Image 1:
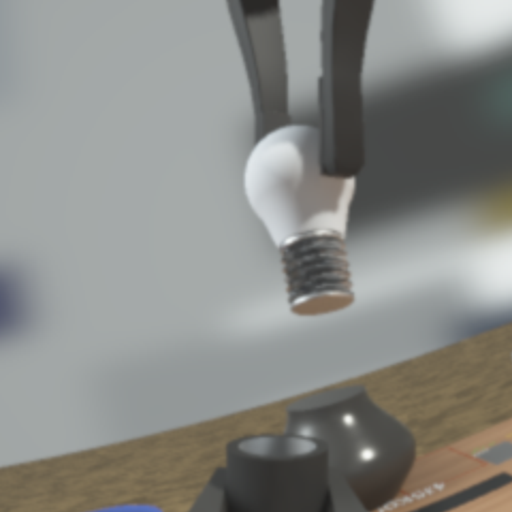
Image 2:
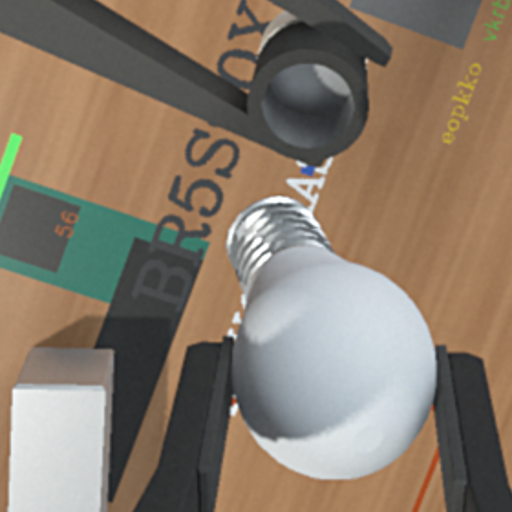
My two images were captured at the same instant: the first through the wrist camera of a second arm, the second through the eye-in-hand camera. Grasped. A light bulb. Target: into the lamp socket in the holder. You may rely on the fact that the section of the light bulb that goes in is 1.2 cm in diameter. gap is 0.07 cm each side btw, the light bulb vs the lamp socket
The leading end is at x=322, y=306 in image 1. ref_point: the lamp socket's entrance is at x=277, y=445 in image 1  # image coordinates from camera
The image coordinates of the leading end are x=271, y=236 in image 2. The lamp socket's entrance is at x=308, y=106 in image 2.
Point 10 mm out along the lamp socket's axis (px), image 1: x=277, y=390
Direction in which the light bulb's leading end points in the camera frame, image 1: [0.14, 0.91, -0.40]
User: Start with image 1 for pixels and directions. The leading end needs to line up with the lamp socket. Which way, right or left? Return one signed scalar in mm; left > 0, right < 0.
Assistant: 8
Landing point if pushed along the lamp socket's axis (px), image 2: x=283, y=148
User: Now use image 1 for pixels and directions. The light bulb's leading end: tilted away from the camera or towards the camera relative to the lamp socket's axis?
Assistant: Towards
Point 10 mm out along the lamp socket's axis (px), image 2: x=305, y=135
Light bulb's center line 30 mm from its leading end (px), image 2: x=348, y=399
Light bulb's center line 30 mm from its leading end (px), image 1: x=295, y=158
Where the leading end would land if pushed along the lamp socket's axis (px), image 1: x=322, y=445
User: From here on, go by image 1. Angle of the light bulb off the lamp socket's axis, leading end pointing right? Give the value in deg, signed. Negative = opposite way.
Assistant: 9
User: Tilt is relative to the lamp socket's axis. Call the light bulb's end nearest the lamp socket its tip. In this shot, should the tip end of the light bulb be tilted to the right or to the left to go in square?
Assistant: It should be tilted to the left.
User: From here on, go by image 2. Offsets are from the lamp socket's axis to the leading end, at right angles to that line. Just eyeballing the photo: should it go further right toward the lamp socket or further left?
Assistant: It should go further right.
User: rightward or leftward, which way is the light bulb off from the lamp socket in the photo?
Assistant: leftward
